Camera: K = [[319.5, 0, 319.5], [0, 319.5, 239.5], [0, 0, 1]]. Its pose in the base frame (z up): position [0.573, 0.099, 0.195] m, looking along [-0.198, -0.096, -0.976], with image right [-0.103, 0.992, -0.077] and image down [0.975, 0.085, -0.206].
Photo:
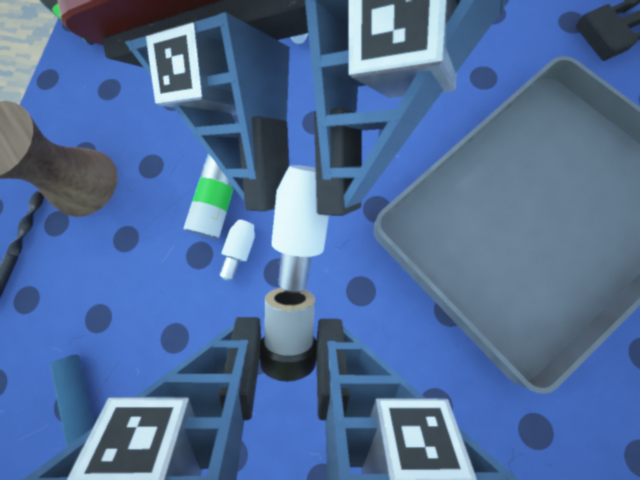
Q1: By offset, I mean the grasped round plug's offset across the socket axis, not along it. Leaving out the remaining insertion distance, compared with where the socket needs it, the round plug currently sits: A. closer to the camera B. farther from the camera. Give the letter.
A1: B
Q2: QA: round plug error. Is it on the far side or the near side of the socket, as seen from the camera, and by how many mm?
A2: Far side, 1.9 mm
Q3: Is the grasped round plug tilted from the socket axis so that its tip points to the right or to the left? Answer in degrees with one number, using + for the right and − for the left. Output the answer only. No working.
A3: -5
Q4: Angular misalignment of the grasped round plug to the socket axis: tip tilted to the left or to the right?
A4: Left
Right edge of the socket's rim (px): (306, 298)
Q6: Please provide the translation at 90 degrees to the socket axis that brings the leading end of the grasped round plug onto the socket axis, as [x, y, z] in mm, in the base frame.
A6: [0.9, -0.3, 1.7]
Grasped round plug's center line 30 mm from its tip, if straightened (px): (295, 191)
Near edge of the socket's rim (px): (289, 305)
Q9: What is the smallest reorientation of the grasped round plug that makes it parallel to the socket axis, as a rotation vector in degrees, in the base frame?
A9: [3, -2, 5]
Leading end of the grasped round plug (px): (292, 288)
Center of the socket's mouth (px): (290, 298)
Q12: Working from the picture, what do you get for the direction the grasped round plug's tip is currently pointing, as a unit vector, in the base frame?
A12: [0.86, -0.09, -0.50]
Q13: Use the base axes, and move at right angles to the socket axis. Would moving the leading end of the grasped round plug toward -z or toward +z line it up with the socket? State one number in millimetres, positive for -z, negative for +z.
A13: -1.7
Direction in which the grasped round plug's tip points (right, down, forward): [-0.14, 0.93, 0.33]
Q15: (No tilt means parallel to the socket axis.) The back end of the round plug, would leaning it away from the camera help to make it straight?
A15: Yes
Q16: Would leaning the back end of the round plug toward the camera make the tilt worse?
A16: Yes
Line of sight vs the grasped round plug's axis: 62°
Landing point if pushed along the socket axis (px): (292, 295)
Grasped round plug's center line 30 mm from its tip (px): (304, 192)
